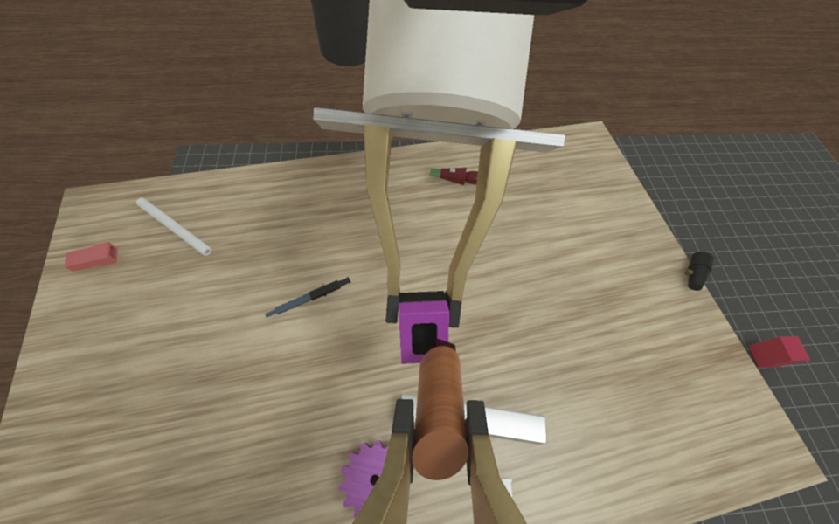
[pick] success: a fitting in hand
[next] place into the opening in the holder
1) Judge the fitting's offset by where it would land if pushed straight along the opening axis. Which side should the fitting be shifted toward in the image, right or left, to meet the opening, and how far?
Left, 6 mm
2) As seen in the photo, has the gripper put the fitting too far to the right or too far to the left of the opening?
It has put it too far to the right.
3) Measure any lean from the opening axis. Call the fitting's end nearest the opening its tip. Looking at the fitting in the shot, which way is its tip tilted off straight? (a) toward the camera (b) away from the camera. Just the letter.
b
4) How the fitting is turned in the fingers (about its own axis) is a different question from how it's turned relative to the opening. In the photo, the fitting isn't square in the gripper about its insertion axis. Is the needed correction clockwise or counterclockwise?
Counterclockwise
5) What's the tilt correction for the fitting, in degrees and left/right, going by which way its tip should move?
5° left
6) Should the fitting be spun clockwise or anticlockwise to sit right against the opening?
anticlockwise
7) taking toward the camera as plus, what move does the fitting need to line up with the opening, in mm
+3 mm
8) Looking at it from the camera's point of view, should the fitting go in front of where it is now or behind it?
front
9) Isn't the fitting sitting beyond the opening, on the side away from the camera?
Yes
